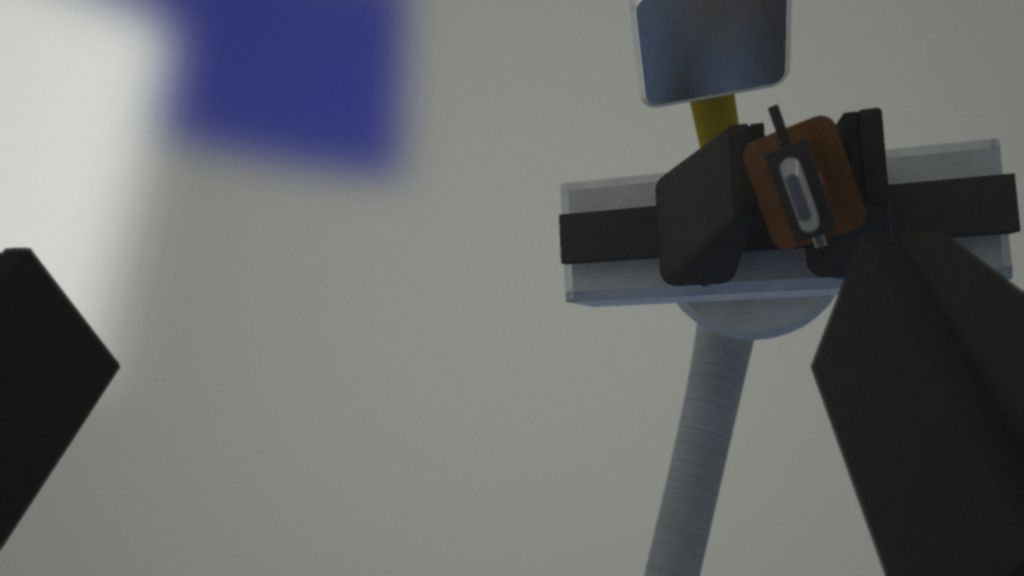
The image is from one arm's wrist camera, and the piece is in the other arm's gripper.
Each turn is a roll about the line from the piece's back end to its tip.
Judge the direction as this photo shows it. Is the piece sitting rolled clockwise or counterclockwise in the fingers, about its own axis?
Counterclockwise
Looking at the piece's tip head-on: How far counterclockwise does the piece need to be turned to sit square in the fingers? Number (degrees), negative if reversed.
-16
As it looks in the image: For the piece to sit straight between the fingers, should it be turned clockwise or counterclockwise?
Clockwise
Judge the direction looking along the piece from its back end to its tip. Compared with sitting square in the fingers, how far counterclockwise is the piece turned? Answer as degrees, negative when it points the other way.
-16
